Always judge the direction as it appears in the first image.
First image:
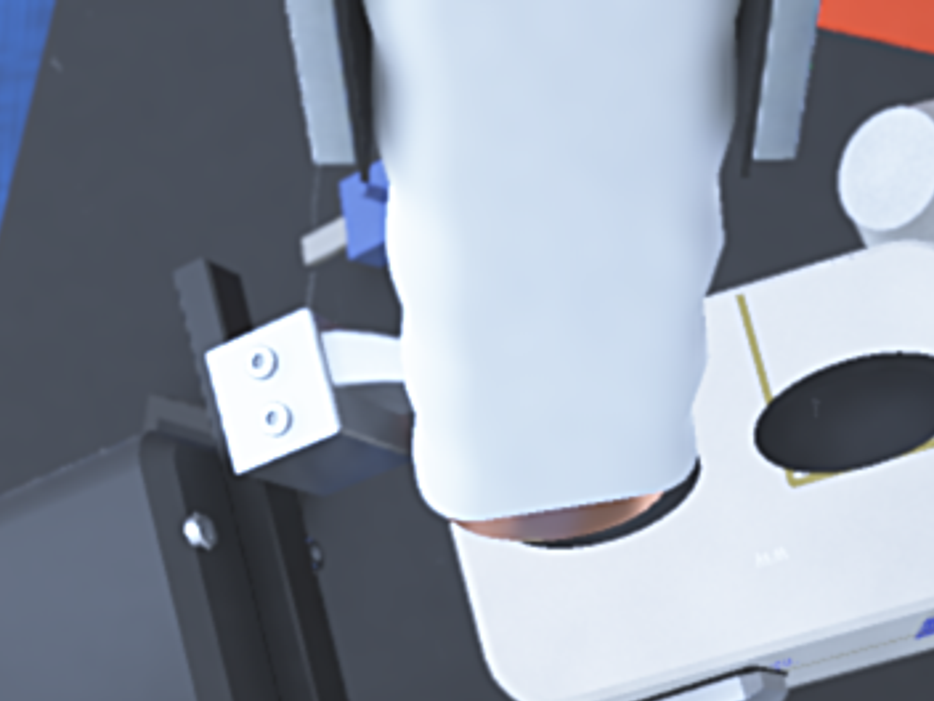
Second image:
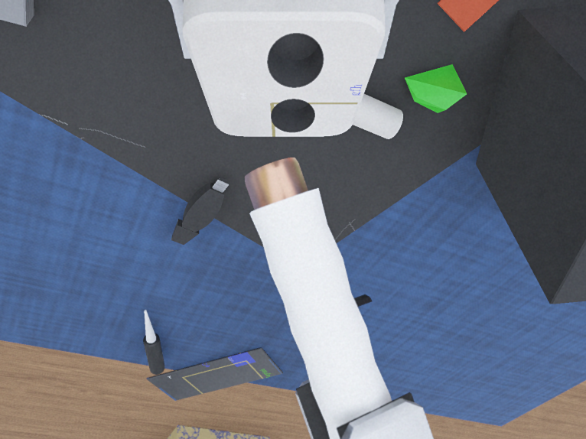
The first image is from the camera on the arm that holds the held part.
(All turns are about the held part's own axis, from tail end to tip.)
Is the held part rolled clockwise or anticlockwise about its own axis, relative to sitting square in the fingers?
anticlockwise
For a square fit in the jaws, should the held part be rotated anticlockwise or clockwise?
clockwise
